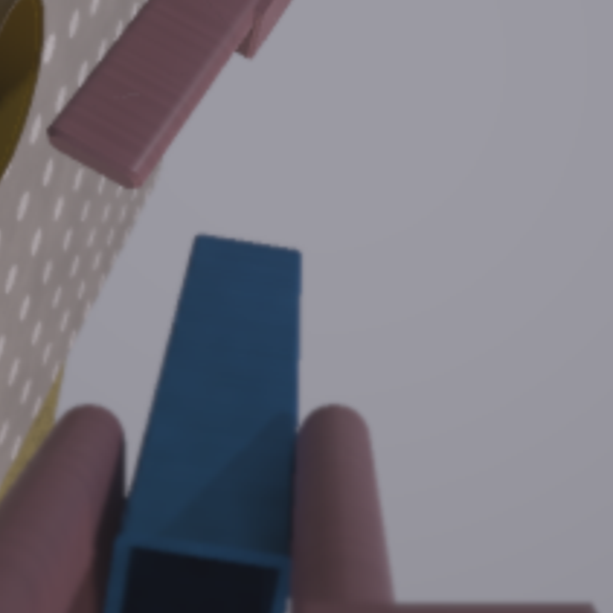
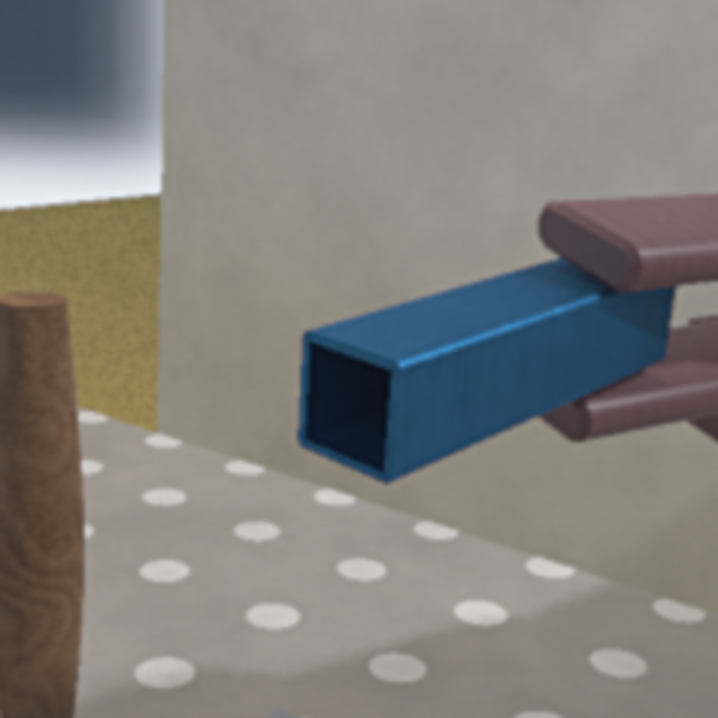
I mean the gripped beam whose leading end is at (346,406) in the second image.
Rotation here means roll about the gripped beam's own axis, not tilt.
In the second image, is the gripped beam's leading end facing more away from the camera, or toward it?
toward
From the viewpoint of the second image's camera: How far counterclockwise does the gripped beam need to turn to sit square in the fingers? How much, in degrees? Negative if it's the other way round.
-10
